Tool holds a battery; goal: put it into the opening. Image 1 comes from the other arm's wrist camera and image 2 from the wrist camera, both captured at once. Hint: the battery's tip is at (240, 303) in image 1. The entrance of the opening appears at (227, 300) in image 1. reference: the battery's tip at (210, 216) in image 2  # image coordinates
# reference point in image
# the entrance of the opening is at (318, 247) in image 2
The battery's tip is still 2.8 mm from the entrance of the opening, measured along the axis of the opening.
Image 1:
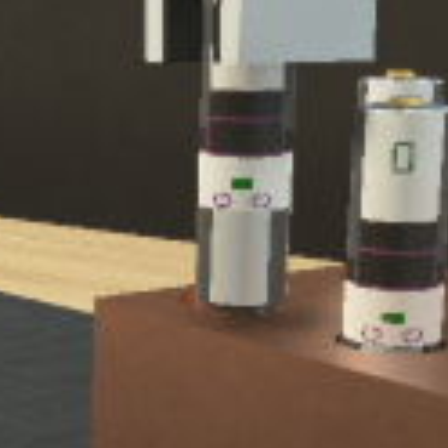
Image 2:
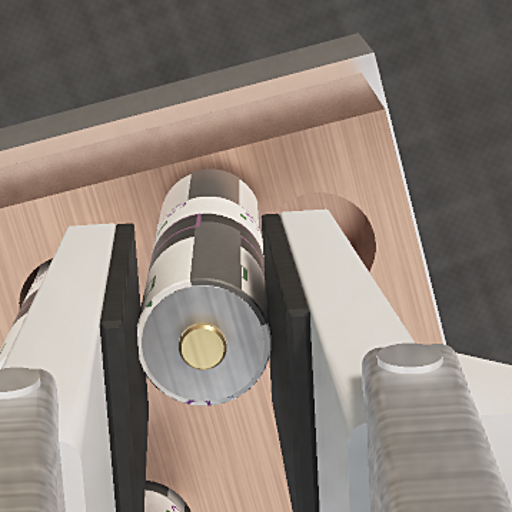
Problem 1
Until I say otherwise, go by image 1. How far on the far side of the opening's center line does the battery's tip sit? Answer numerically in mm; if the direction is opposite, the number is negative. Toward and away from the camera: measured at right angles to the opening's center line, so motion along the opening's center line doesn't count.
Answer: -16.4

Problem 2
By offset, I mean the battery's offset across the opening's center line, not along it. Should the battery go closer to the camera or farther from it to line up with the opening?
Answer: Farther

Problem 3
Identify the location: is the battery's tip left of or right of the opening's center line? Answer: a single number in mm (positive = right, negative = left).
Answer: 2.0

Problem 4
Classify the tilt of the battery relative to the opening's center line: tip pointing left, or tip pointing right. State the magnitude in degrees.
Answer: 0 deg

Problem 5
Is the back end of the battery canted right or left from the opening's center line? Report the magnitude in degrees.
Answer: 0 deg
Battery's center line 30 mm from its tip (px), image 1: (247, 113)
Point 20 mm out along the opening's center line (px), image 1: (232, 181)
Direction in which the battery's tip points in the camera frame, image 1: [0.01, 0.97, 0.25]
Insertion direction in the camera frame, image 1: [0.01, 0.97, 0.25]
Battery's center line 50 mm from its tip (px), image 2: (202, 344)
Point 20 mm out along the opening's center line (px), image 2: (328, 292)
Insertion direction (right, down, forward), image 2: [0.07, -0.22, 0.97]
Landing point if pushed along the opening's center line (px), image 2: (211, 211)
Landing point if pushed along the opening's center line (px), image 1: (239, 320)
